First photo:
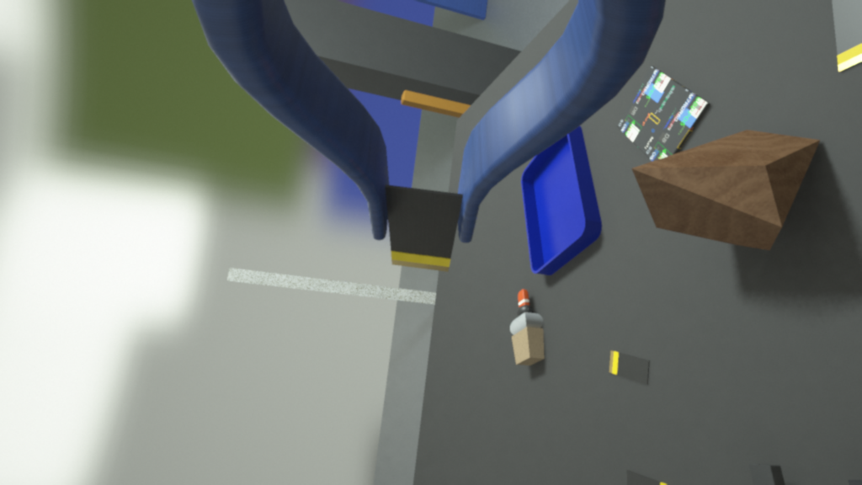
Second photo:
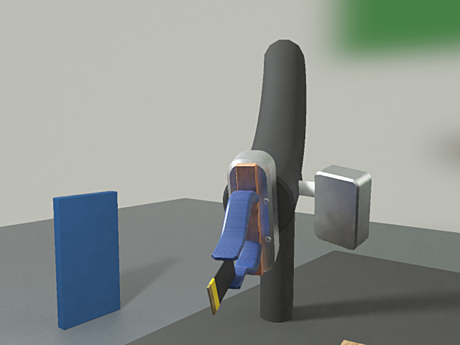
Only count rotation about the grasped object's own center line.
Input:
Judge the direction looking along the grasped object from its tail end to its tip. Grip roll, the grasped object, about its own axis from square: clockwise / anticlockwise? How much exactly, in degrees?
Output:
clockwise, 6°
